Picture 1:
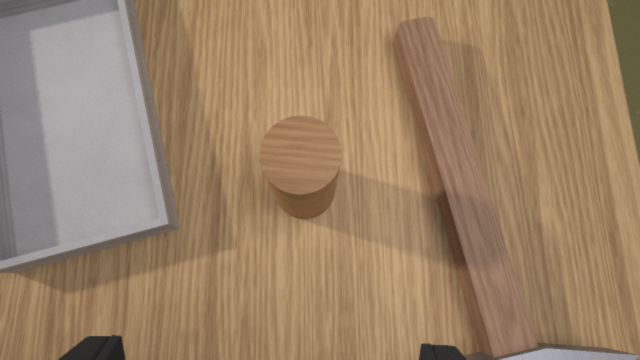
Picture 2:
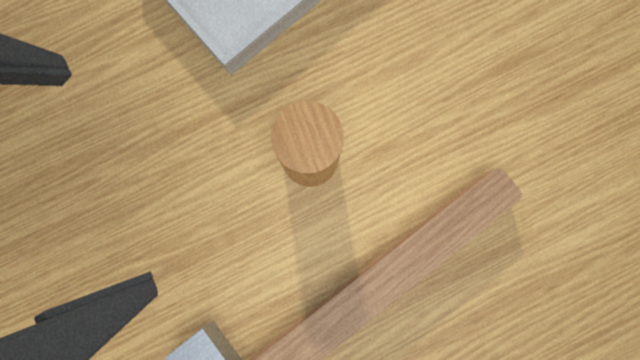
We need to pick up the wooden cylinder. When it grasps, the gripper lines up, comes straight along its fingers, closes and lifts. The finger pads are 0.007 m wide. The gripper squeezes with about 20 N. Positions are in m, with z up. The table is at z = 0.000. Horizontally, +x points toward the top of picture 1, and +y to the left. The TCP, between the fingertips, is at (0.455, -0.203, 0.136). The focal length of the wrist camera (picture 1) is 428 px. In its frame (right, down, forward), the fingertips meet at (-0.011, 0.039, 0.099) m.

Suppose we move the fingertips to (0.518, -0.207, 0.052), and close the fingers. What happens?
It's held firmly, and lifts cleanly.
